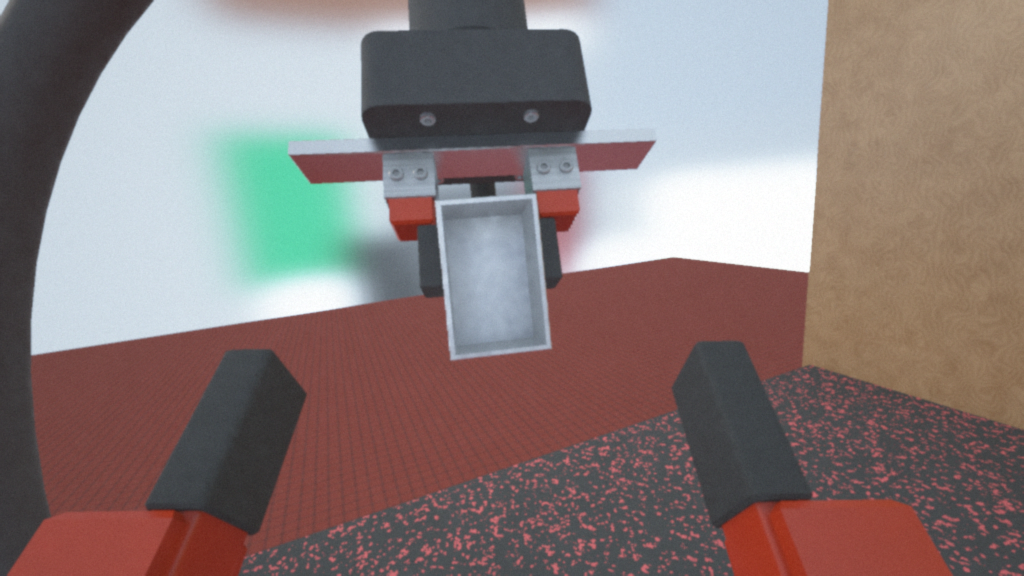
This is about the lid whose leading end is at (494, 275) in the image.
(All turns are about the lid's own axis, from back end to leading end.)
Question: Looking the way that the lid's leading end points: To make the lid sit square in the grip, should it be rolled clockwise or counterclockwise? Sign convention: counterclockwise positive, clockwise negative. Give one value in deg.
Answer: 1
